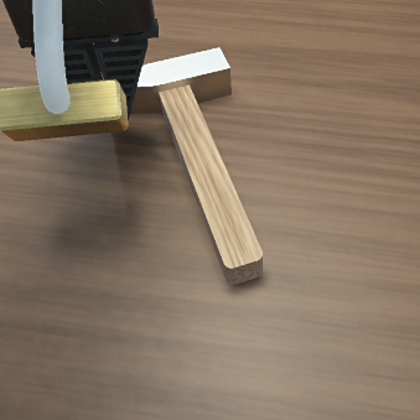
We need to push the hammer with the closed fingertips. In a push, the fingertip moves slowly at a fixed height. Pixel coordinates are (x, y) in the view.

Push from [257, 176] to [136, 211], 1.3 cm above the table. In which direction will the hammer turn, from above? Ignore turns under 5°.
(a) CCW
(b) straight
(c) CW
c

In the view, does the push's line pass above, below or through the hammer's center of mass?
Below it

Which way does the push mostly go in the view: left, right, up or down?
left
